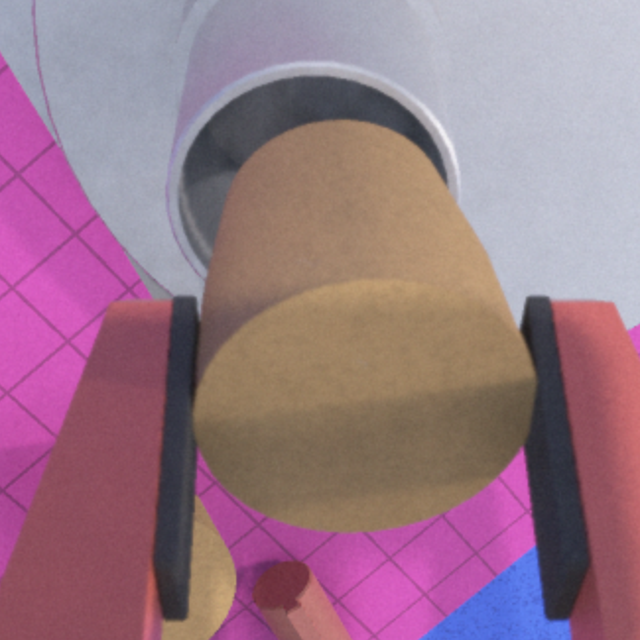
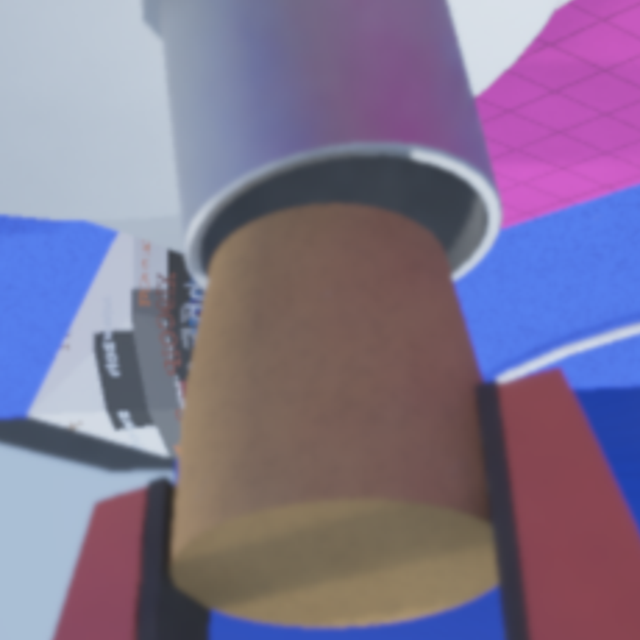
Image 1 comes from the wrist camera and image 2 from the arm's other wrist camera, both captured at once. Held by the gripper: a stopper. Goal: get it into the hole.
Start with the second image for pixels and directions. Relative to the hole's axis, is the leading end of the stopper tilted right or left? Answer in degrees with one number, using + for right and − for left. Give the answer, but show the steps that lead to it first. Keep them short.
Leading end at [328, 276]
30 mm back along its center line: [342, 546]
If it were straight, that would be at [373, 550]
The difference has a component of 29.8 px left
At about 10.74 px/mm, that's 29.8 / 10.74 = 2.8 mm
Its rear end leans asin(2.8 / 30) = 5° that way, so its leading end points right
=> +5
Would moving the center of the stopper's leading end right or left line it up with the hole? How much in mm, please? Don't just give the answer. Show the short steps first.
Leading end at [328, 276], hole at [345, 242]
Gap along the axis ≈ 3.3 mm
Pushed straight in, it lands at [324, 249]
Its miss has a component of 22.0 px left
Scale that way ≈ 9.63 px/mm
Offset = 22.0 / 9.63 = 2.3 mm
=> right, 2.3 mm
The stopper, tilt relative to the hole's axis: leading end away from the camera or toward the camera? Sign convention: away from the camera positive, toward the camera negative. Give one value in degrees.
+4
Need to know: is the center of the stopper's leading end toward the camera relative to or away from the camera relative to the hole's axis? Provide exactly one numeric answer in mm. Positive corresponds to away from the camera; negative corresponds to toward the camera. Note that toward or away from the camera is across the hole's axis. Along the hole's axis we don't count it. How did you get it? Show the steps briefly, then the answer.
The second image: leading end at [328, 276], hole at [345, 242]
The first image: leading end at [334, 217], hole at [313, 202]
Let g be the gap along the axis, d the offset away from the second image's camera, and s the offset to the right in the second image
s ≈ -2.3 mm
In the second image it looks 3.1 mm out along the axis: 0.85 g + 0.53 d + 0.01 s = 3.1
In the first image it looks 1.7 mm out along the axis: 0.47 g - 0.84 d - 0.26 s = 1.7
Solving: g = 3.3 mm, d = 0.6 mm
=> +0.6
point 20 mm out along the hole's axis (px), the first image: [314, 297]
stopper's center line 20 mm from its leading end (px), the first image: [352, 331]
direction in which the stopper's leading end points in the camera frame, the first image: [-0.07, -0.65, 0.76]
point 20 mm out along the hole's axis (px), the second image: [375, 415]
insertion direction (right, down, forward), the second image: [-0.12, -0.92, 0.36]
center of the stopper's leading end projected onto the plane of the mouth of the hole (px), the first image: [334, 203]
